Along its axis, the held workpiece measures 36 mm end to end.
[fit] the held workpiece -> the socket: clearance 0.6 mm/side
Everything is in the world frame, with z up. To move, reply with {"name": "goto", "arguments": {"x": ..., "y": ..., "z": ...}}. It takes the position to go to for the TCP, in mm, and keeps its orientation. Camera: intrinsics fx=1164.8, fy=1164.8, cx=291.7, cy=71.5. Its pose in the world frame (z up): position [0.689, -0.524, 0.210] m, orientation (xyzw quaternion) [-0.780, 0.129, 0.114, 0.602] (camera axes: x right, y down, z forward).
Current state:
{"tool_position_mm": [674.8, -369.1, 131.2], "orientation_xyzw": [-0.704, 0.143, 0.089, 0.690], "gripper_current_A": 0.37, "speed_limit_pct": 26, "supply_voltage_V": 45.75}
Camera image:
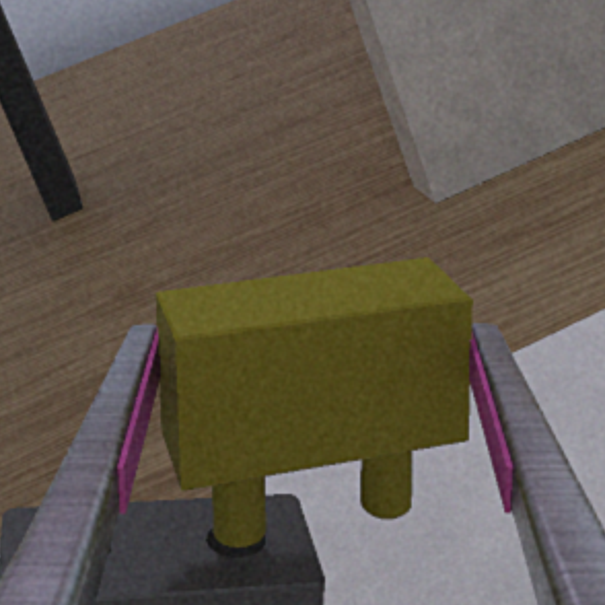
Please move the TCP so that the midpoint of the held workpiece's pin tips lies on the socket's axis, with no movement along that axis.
{"name": "goto", "arguments": {"x": 654.1, "y": -370.5, "z": 140.0}}

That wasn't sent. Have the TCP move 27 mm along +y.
{"name": "goto", "arguments": {"x": 674.8, "y": -342.1, "z": 131.2}}
